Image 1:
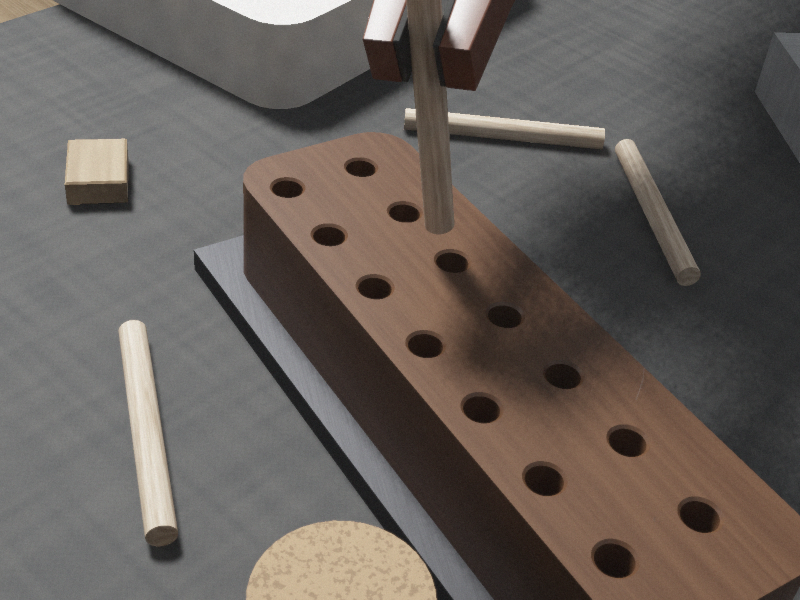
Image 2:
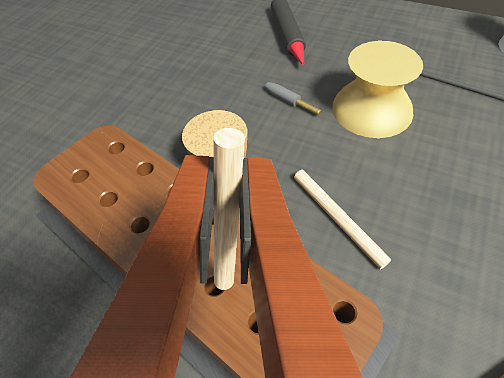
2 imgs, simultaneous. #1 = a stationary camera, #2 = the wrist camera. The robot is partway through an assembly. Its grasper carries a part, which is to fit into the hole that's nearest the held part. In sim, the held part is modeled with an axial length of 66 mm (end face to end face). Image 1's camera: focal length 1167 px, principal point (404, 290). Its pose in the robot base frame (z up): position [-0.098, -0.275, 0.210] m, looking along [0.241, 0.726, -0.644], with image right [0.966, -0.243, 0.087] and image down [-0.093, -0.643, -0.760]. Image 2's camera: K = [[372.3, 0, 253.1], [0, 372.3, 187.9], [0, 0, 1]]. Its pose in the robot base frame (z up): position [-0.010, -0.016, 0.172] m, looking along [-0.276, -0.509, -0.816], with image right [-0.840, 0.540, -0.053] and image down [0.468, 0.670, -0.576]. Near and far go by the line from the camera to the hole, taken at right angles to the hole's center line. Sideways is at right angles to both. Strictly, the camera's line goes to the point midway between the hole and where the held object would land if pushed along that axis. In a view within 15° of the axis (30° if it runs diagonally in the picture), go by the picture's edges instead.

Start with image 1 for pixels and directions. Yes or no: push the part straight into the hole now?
No. Swing the part's tail end 9° to the right and 5° further from the camera, pivoting on its lower end. Move the part 4.2 mm to the right and 2.5 mm nearer to the camera. Then slide it straight in.
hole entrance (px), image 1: (452, 260)
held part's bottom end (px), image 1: (439, 224)
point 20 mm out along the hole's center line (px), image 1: (462, 192)
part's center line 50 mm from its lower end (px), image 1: (426, 41)
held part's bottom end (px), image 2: (223, 280)
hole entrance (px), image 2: (214, 285)
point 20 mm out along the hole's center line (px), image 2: (206, 263)
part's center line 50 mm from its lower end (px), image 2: (227, 186)
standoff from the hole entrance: 8.3 mm
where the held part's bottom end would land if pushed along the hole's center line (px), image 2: (226, 288)
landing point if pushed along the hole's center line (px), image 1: (435, 251)

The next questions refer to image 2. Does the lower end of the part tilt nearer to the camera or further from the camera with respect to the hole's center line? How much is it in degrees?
nearer, 4°

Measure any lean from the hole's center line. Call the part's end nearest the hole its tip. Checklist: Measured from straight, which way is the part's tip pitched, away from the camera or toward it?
The tip is pitched 4° toward the camera.
